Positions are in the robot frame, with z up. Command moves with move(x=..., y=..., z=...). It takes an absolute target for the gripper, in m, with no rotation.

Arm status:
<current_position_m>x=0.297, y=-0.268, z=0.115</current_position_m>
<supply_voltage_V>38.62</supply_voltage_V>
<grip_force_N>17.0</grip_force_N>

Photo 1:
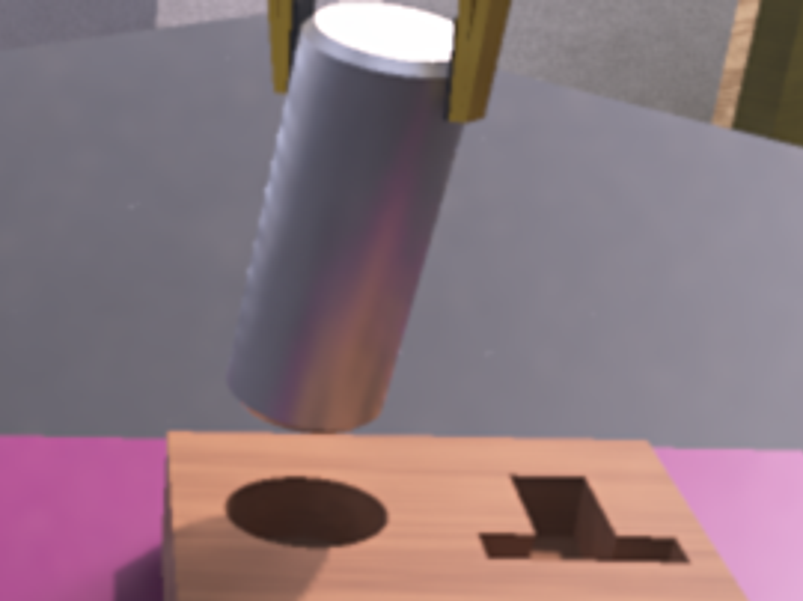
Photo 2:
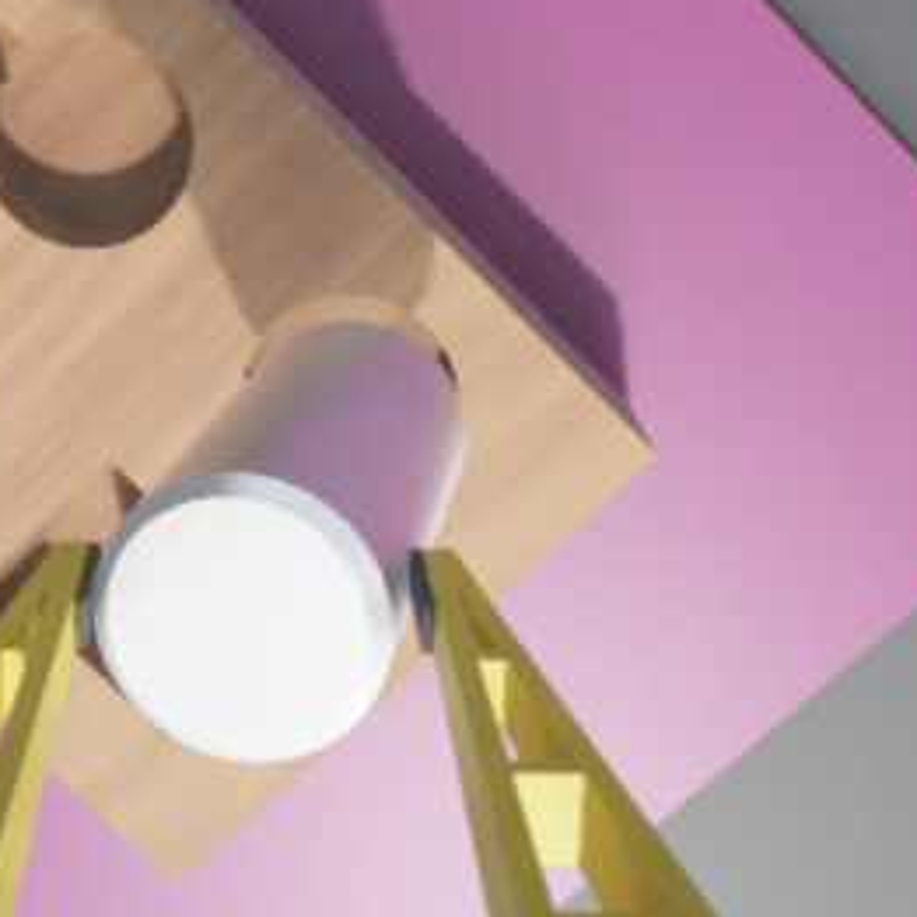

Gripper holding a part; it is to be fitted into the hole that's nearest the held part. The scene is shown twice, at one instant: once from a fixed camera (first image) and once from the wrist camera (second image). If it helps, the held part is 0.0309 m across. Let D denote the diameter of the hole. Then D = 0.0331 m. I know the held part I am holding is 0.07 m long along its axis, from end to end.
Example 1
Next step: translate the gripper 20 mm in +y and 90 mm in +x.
move(x=0.387, y=-0.248, z=0.115)
